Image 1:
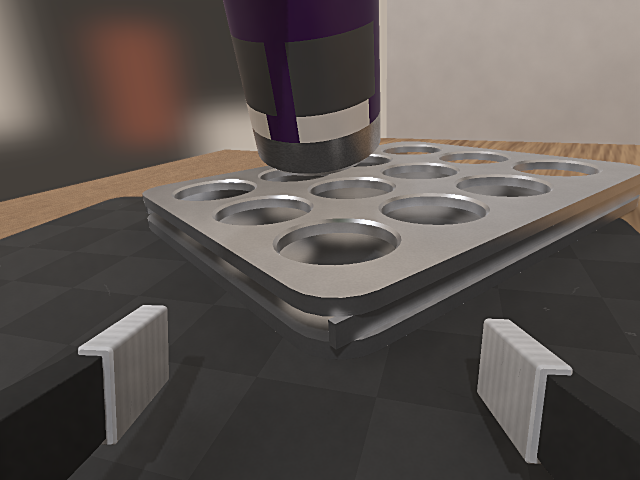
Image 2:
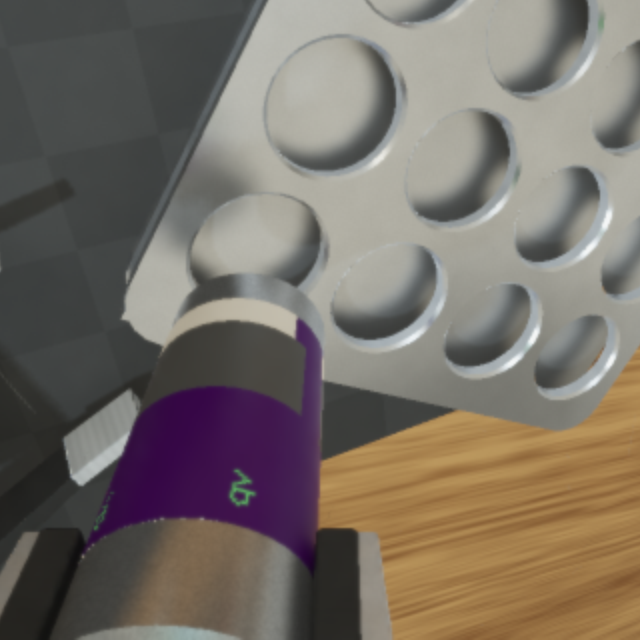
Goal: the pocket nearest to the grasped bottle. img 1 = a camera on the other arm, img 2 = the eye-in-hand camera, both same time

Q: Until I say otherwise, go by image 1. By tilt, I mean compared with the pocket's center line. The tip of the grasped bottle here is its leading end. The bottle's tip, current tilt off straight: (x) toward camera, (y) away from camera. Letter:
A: y
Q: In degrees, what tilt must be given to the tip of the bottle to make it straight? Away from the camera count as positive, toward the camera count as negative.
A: -19°
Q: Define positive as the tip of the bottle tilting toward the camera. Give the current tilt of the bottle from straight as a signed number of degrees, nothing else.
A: -19
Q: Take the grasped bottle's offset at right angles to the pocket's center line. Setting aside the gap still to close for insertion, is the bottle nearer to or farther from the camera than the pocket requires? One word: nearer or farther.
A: nearer
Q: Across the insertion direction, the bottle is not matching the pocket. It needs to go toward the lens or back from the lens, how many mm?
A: Back from the lens, 8.3 mm.
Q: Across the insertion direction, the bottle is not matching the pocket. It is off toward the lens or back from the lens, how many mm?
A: Toward the lens, 8.3 mm.
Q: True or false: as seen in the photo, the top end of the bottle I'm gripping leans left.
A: True
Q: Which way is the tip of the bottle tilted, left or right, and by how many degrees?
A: Right, 3 degrees
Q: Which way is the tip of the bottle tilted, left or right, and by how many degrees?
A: Right, 3 degrees
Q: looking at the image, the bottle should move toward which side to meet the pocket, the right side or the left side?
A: the right side
